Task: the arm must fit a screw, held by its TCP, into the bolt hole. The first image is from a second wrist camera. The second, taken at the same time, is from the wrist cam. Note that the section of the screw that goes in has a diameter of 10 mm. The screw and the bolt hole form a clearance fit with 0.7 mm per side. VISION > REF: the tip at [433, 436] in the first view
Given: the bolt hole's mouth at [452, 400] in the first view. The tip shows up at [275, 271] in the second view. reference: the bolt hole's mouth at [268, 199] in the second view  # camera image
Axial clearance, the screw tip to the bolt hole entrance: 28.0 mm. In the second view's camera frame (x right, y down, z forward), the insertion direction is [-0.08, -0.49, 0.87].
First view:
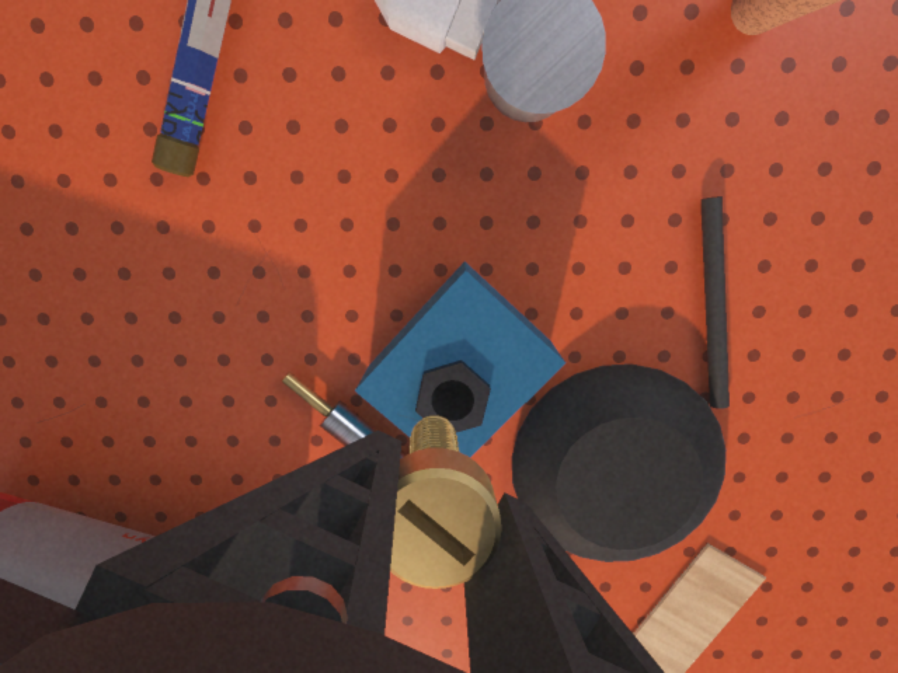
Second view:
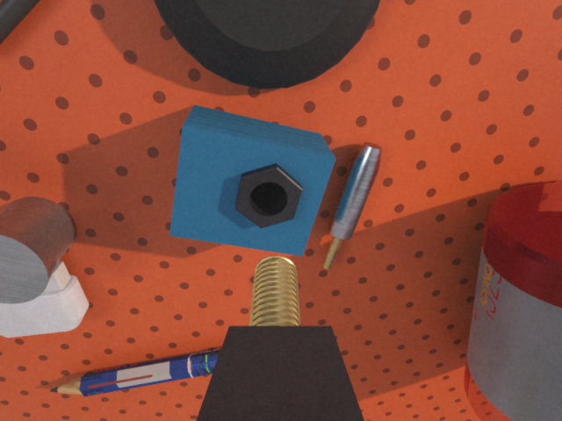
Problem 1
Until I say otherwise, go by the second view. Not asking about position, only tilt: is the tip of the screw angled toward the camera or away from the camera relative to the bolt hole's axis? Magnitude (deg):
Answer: 1 degree away
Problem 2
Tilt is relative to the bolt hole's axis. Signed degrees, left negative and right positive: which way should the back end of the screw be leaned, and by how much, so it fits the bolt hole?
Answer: +5°
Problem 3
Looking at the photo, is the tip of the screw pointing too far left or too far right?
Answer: It's pointing too far right.
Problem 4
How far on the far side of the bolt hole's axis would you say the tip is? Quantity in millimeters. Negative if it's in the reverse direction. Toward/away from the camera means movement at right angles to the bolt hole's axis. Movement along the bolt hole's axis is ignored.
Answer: 4.3
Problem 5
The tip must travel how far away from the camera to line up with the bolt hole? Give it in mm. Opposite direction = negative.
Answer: -4.3
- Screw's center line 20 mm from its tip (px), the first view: [435, 475]
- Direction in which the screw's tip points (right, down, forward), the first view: [-0.04, -0.17, 0.98]
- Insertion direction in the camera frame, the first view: [0.02, -0.23, 0.97]
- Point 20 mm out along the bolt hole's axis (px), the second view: [273, 237]
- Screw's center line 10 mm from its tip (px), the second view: [275, 301]
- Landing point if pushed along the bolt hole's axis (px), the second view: [269, 212]
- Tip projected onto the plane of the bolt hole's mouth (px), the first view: [438, 393]
